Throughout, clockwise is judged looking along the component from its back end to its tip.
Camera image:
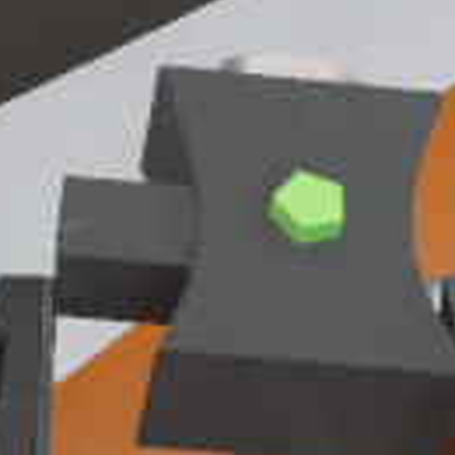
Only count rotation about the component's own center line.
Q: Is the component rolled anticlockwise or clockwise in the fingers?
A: clockwise
